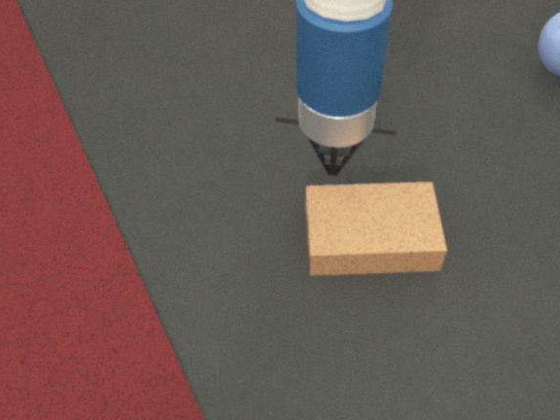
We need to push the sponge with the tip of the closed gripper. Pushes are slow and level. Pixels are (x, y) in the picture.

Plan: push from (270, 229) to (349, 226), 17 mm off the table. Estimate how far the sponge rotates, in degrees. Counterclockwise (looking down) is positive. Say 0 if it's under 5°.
0
